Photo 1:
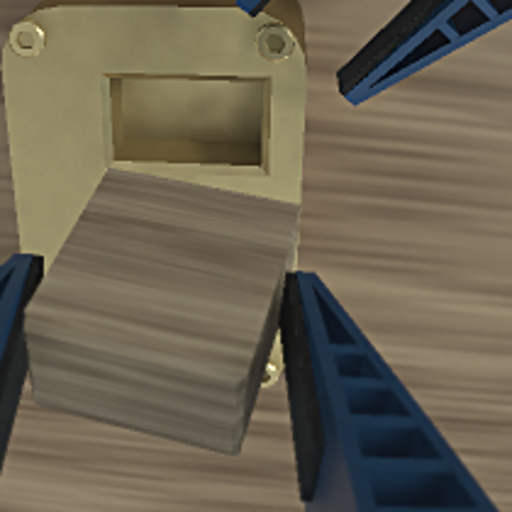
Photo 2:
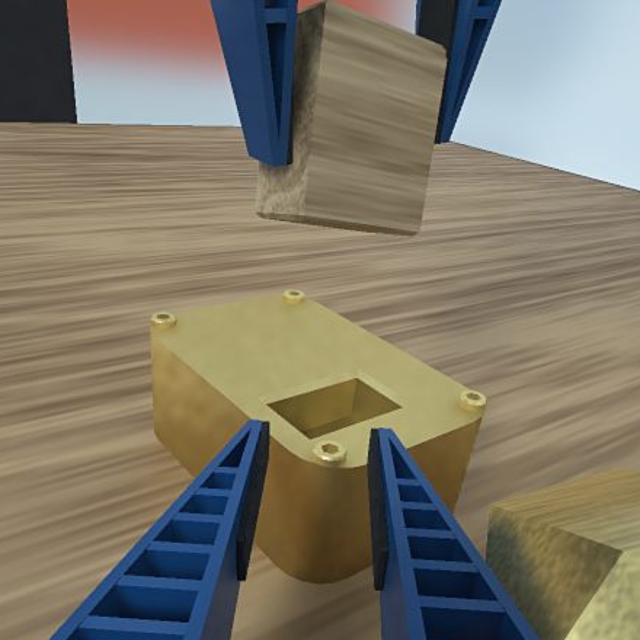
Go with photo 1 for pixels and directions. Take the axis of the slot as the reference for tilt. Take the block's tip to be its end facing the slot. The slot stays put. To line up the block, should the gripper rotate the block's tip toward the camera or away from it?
Rotate the tip 14° away from the camera.
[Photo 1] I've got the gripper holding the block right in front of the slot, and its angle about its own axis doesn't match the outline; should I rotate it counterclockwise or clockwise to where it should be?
Rotate it 4° counterclockwise.
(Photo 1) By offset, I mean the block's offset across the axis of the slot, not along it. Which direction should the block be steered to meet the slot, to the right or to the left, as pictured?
It should be steered to the left.
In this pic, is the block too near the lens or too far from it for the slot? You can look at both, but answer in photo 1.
Too near
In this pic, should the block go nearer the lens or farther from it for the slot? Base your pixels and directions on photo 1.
Farther
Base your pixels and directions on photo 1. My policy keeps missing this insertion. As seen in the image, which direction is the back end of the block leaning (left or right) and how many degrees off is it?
Left, 7 degrees
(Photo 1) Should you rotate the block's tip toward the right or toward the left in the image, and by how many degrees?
Toward the left, 7°
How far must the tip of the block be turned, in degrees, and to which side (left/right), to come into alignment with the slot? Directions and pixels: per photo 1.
7 degrees, left
